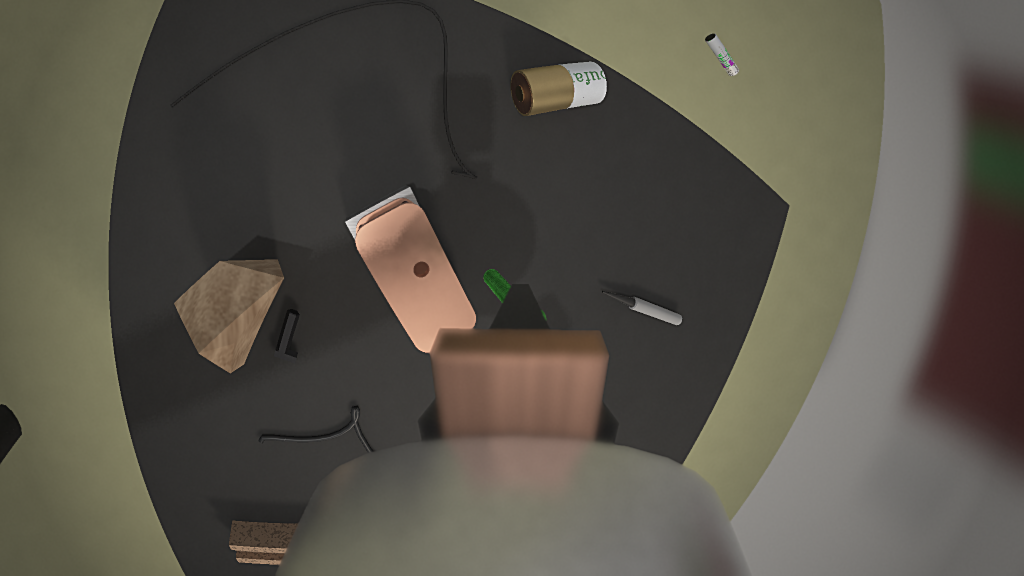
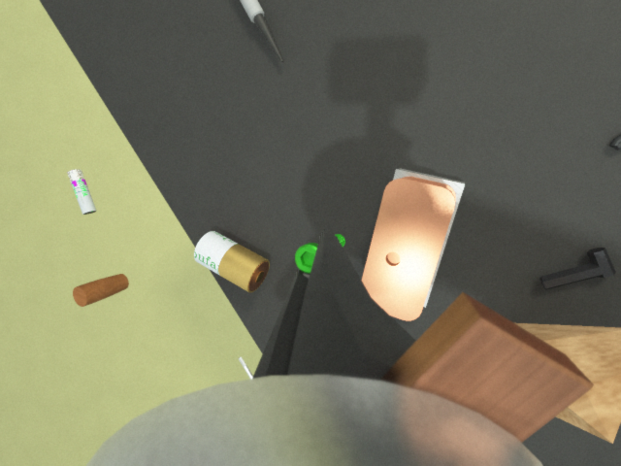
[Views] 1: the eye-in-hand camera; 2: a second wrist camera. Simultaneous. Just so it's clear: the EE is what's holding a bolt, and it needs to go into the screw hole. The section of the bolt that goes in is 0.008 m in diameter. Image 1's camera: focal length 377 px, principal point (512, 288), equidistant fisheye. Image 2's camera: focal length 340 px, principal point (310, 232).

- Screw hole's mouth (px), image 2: (393, 259)
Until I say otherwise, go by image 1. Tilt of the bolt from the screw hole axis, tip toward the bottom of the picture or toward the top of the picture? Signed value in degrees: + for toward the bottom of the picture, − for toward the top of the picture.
-5
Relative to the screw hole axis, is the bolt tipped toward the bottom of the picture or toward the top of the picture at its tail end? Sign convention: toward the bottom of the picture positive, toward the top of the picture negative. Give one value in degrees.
5
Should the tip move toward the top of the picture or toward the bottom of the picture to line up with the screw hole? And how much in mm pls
1.5 mm down
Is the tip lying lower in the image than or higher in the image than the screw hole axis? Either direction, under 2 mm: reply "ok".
ok
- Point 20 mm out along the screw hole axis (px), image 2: (386, 268)
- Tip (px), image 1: (490, 276)
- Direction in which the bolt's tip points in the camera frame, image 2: [0.33, -0.13, 0.93]
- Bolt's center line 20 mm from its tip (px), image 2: (328, 247)
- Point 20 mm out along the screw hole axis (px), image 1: (428, 280)
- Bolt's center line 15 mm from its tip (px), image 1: (501, 288)
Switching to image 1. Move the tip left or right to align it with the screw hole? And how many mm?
29.5 mm left
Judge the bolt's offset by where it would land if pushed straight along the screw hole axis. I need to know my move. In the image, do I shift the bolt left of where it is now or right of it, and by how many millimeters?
Left of it, 29.5 mm
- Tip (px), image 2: (338, 240)
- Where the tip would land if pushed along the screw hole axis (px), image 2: (354, 230)
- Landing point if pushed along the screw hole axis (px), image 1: (472, 260)
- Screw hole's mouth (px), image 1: (421, 269)
